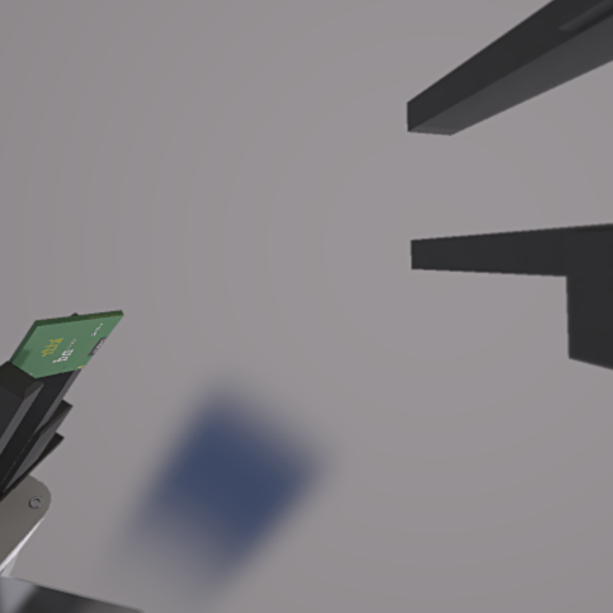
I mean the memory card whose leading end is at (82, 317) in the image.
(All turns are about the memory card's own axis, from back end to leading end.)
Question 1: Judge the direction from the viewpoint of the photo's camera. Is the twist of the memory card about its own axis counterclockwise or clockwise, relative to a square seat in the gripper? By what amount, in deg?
Clockwise, 31.4°
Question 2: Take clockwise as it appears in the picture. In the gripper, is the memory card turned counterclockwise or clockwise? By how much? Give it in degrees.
Clockwise, 31.4°
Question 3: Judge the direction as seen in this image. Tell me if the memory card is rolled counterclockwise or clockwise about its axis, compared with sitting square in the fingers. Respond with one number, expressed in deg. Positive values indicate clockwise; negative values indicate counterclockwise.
31.4
